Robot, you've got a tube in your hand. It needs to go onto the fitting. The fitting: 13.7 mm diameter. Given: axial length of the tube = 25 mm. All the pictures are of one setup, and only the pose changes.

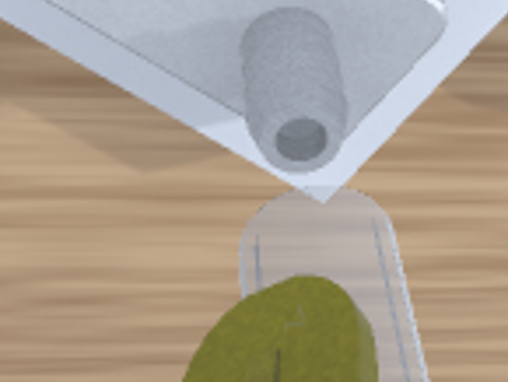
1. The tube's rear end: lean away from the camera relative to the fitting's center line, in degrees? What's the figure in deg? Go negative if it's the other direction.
0

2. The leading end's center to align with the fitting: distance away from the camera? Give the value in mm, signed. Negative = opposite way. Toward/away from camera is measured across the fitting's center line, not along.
0.0

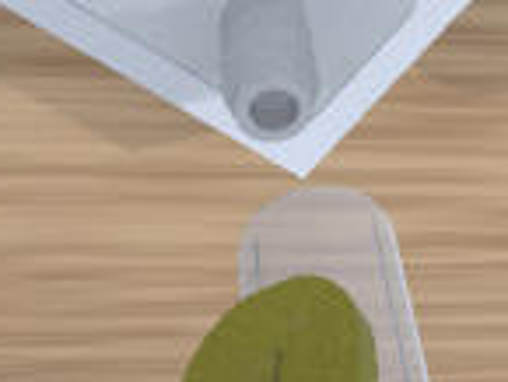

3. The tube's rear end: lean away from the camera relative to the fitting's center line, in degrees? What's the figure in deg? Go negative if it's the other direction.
0

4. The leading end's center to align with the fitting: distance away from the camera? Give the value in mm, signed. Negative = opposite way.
1.3

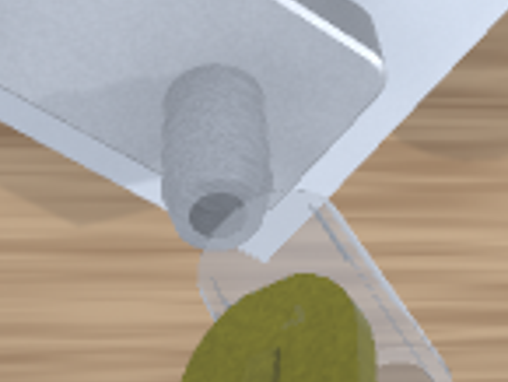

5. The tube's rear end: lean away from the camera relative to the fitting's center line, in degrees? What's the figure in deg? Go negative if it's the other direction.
-2

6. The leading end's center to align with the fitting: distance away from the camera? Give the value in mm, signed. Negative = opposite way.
0.5

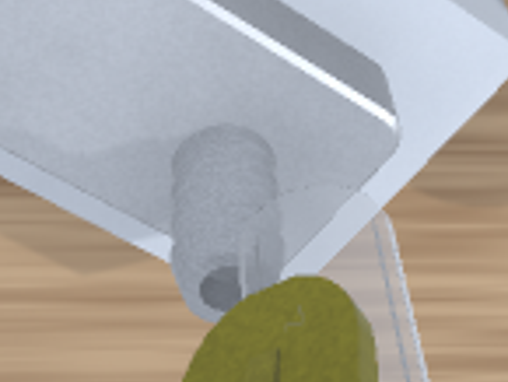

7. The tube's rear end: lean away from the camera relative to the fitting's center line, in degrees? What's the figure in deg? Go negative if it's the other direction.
0

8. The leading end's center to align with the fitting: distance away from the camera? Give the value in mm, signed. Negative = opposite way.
4.9
